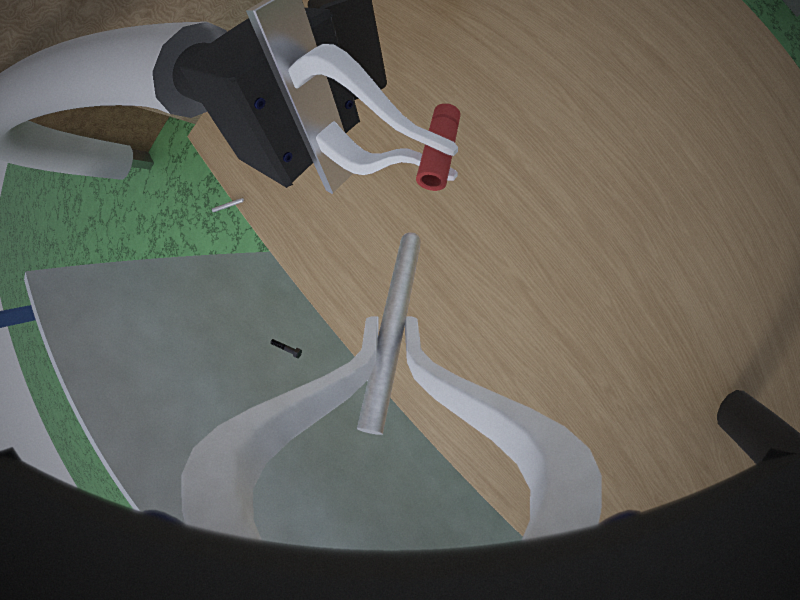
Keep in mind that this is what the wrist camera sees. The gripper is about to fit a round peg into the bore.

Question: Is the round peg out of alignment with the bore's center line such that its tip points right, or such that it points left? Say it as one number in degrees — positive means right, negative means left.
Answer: -1
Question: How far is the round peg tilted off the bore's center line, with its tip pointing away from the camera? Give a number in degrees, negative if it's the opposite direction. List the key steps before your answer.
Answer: If it were straight, the round peg would be seen about 63° from end-on
It's seen about 50° from end-on
Its back end leans 63 - 50 = 13° toward the camera, so its tip points away from the camera
So: 13
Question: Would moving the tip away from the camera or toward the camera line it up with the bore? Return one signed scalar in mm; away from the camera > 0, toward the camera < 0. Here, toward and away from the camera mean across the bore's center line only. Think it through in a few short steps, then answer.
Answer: Tip at (412, 234), bore at (431, 181)
Gap along the axis ≈ 21.7 mm
Pushed straight in, it lands at (425, 180)
Its miss has a component of 0.5 px away from the camera
Scale that way ≈ 1.67 px/mm
Offset = 0.5 / 1.67 = 0.3 mm
So: -0.3
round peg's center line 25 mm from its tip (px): (397, 302)
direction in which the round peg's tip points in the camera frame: [0.18, -0.85, 0.49]
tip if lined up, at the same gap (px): (418, 235)
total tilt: 13°
